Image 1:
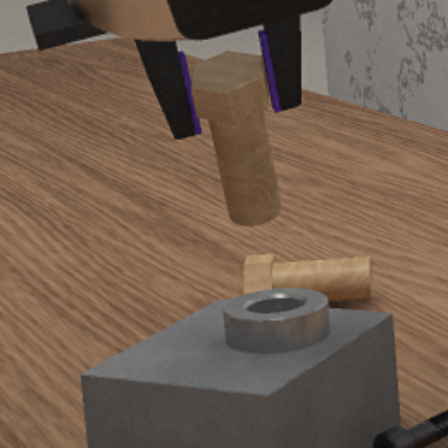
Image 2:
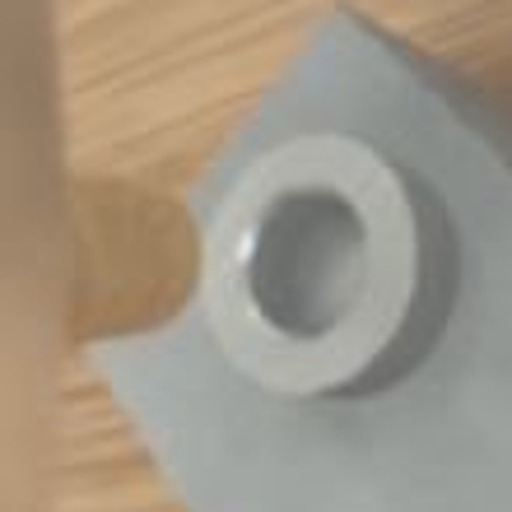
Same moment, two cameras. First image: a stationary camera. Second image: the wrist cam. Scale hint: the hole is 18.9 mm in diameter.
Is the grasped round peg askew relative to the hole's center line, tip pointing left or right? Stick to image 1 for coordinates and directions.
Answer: Right
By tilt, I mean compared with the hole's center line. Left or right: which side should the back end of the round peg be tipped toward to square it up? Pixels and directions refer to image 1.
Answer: Right
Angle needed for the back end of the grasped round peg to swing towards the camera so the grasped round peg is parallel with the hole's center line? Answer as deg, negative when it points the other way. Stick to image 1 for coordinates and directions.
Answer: -21
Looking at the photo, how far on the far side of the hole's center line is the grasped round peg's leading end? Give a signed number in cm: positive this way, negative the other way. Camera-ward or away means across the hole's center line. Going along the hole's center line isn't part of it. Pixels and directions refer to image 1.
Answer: -0.10
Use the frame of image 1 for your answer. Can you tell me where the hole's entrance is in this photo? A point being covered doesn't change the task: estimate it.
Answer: (275, 303)
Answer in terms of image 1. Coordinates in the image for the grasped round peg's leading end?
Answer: (255, 210)
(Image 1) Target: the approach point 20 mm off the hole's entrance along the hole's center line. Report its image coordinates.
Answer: (270, 244)
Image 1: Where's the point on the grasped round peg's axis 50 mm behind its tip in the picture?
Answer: (228, 78)
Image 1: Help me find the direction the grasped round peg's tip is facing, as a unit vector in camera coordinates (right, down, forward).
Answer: [0.11, 0.86, 0.50]
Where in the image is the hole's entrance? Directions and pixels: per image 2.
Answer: (299, 262)
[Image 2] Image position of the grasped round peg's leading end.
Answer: (127, 255)
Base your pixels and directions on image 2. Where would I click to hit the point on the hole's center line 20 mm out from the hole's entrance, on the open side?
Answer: (199, 237)
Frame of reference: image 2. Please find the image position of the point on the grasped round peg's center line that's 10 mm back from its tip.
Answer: (84, 255)
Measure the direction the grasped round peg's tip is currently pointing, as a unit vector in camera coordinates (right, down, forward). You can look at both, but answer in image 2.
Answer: [0.35, 0.00, 0.94]
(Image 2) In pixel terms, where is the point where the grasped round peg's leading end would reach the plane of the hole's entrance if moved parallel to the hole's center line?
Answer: (299, 293)
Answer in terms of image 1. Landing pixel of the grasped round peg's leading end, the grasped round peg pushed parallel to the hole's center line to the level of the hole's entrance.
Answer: (263, 305)
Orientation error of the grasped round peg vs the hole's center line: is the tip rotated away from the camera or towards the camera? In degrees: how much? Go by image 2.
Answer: Away, 21°
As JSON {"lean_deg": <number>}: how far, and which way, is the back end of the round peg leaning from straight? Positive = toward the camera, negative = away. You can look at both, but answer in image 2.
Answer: {"lean_deg": 21}
